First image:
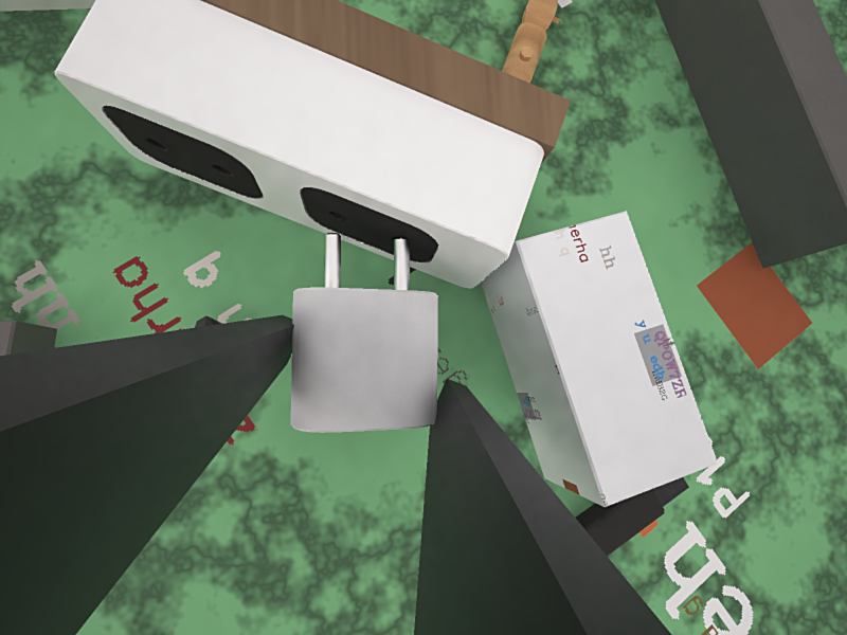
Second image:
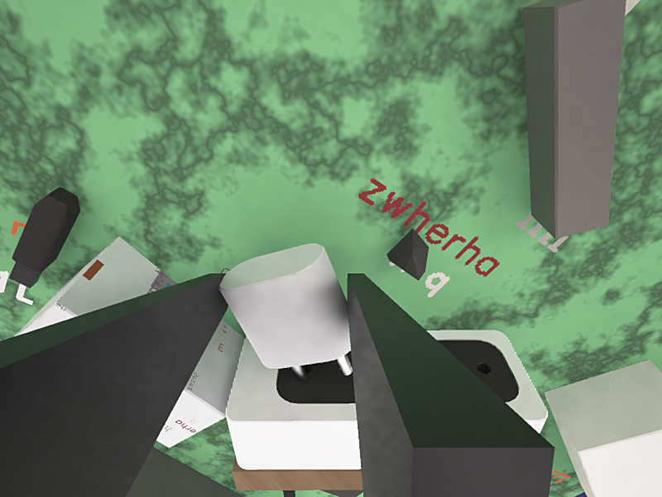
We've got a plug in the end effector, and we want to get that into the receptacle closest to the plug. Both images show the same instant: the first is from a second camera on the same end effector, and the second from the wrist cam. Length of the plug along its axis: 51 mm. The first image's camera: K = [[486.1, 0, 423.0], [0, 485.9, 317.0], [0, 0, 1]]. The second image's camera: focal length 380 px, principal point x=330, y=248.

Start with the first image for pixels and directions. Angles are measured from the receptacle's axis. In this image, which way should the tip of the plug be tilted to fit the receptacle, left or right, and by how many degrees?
Right, 21 degrees
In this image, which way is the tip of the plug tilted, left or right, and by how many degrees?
Left, 21 degrees
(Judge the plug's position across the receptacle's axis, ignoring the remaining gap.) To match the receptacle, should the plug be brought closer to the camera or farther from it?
Farther
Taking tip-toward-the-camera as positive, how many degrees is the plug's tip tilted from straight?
5 degrees
